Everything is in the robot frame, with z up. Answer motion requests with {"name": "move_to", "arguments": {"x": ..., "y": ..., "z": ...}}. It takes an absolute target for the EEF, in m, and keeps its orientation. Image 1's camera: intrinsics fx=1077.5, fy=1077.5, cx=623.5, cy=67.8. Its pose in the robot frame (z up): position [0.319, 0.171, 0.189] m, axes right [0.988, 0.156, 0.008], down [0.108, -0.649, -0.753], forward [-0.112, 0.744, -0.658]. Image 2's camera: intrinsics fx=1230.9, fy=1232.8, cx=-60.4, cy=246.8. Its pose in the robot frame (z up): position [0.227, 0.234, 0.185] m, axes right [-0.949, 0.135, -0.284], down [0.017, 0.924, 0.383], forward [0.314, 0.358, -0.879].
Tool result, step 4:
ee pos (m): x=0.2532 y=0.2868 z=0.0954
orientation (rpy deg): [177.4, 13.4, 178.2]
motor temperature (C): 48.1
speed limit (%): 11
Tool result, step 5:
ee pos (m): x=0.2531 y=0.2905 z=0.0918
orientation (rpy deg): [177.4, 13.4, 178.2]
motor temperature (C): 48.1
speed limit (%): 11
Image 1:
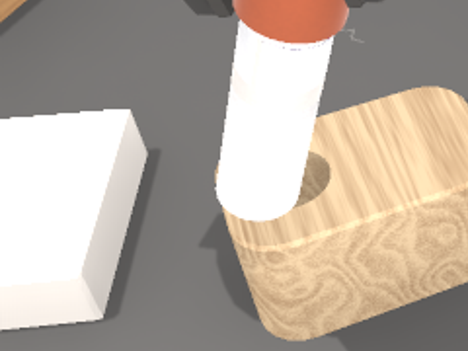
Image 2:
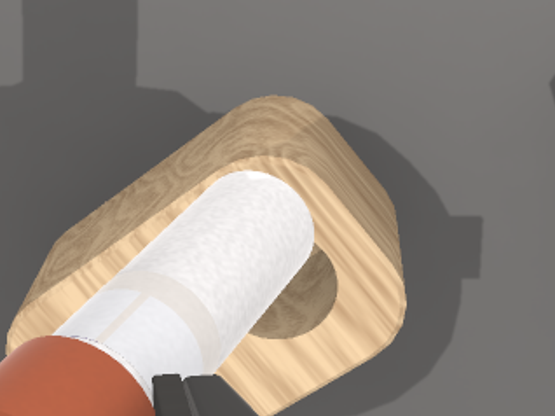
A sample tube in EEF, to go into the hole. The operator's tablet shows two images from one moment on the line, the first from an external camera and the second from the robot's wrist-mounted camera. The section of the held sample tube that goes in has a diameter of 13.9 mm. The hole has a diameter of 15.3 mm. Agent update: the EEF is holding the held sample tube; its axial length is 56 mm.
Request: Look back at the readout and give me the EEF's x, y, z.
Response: x=0.2531 y=0.2905 z=0.0918
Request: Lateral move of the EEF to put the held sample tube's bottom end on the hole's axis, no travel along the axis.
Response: {"name": "move_to", "arguments": {"x": 0.2522, "y": 0.3028, "z": 0.0918}}
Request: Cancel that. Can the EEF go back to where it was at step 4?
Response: {"name": "move_to", "arguments": {"x": 0.2532, "y": 0.2868, "z": 0.0954}}
